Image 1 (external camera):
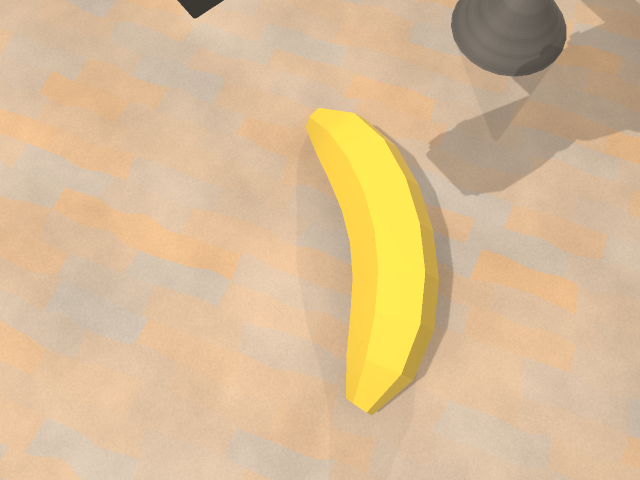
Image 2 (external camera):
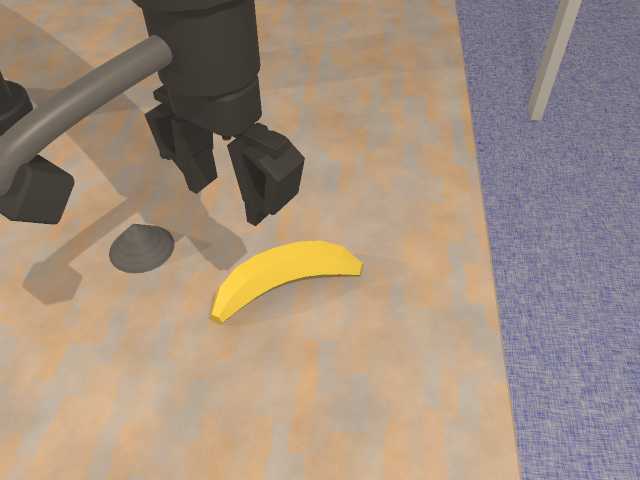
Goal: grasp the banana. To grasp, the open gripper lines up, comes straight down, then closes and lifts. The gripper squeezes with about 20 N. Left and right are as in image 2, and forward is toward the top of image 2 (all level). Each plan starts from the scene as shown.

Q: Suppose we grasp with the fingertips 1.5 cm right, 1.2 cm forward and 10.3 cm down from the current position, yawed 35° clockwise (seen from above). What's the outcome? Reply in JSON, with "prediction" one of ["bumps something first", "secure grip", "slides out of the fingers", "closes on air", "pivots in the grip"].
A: {"prediction": "bumps something first"}

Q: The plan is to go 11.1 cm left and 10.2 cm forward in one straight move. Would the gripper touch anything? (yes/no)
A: no

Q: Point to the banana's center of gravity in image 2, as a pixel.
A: (282, 271)

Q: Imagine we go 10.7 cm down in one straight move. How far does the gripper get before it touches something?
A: About 10.1 cm

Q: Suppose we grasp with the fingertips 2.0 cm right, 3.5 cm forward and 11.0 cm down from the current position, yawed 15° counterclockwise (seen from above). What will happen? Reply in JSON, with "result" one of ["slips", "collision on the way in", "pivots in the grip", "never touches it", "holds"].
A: {"result": "collision on the way in"}

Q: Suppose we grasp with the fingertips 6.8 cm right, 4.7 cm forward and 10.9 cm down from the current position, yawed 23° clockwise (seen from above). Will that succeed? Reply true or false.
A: false

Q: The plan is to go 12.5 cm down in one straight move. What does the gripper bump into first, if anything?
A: The banana

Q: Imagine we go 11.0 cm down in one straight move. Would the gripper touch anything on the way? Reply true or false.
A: true

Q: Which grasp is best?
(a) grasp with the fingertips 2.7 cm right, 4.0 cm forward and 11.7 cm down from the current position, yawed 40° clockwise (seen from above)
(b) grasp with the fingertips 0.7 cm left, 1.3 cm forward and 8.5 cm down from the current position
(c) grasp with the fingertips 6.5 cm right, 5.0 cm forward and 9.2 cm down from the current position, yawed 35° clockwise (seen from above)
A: (a)
